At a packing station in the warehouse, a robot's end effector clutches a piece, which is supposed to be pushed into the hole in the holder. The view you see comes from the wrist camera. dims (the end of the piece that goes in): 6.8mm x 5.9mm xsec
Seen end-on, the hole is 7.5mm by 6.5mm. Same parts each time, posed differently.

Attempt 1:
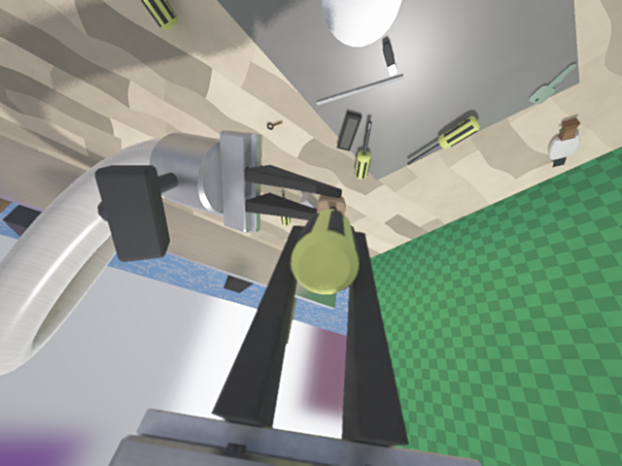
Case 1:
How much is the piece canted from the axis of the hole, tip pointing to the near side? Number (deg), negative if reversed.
-8.7
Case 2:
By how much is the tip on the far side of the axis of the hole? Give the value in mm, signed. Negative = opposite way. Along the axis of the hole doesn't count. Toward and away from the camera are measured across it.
-0.1
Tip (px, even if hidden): [332, 211]
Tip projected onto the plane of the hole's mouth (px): [332, 210]

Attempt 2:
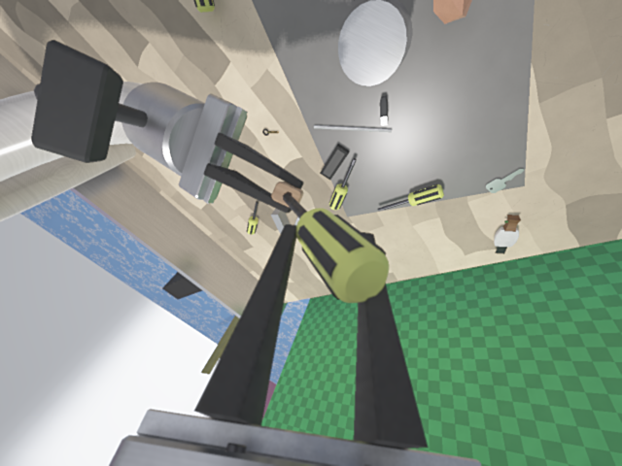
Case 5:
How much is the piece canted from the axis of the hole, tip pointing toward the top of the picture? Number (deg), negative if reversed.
+11.5
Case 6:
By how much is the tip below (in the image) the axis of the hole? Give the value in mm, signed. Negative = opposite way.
0.0
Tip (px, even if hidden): [286, 196]
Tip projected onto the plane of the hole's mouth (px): [288, 196]

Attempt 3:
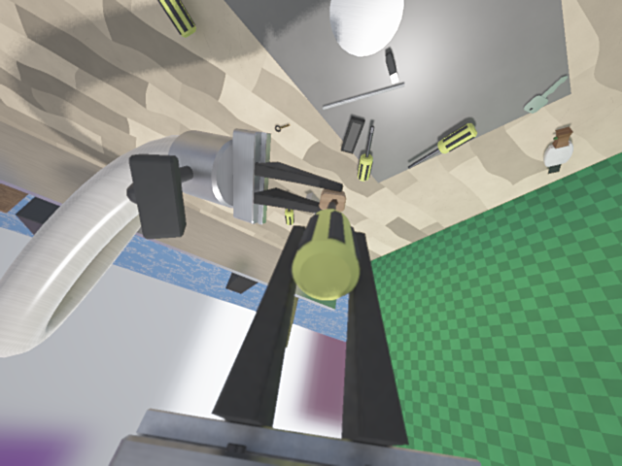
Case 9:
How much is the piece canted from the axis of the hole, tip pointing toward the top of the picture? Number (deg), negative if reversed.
-3.4
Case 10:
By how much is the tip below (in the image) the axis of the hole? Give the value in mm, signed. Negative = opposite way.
-3.4
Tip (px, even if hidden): [331, 205]
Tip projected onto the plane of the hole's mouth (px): [332, 198]

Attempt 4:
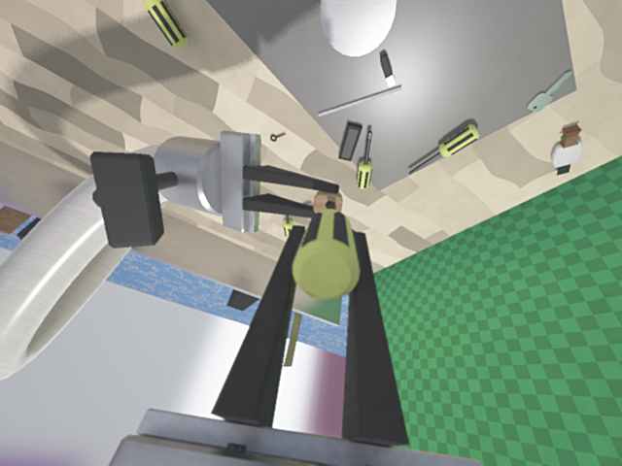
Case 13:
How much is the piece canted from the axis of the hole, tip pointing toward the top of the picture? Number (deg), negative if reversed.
0.0
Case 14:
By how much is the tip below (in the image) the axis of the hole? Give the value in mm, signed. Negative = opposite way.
+0.2
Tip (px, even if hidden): [332, 205]
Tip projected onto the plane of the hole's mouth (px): [332, 205]

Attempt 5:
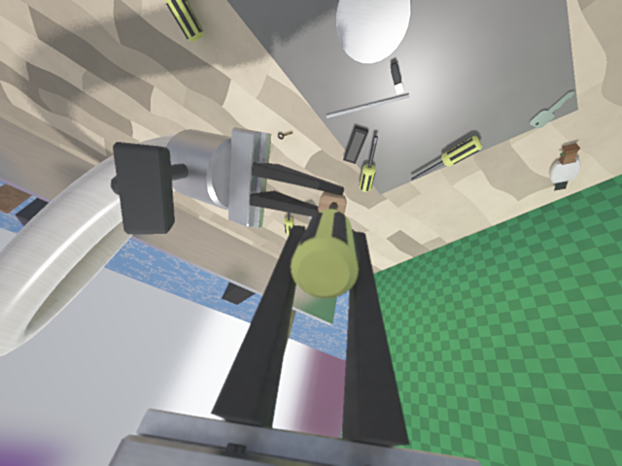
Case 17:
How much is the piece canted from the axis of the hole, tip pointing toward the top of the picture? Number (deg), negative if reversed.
-1.0
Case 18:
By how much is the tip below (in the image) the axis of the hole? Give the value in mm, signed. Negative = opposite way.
-1.1
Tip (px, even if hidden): [333, 207]
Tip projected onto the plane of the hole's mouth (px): [333, 204]

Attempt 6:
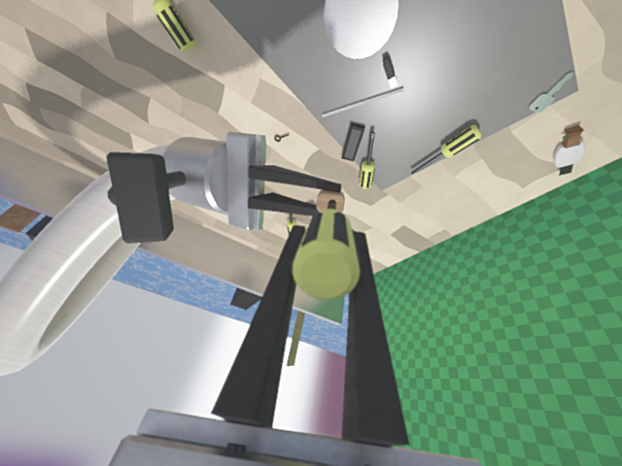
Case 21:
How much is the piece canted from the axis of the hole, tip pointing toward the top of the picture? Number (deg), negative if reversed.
0.0
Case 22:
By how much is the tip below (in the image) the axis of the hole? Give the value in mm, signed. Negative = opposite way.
0.0
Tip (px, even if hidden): [332, 205]
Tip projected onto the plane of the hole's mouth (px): [332, 203]

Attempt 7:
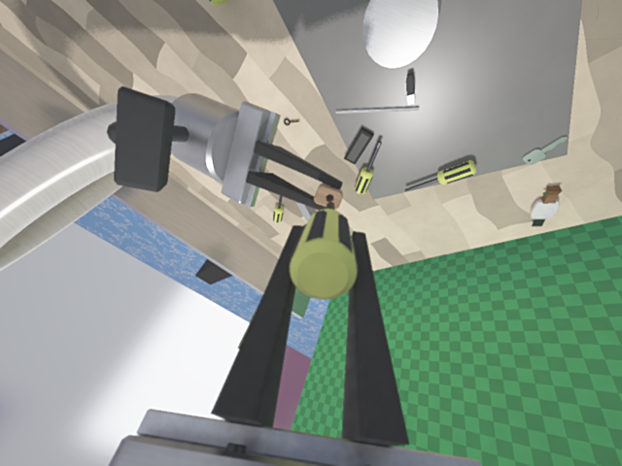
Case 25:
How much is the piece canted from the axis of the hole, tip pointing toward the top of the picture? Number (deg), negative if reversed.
0.0
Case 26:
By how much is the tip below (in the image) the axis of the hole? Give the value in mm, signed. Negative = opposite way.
+3.1
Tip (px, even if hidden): [330, 205]
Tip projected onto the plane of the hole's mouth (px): [331, 202]
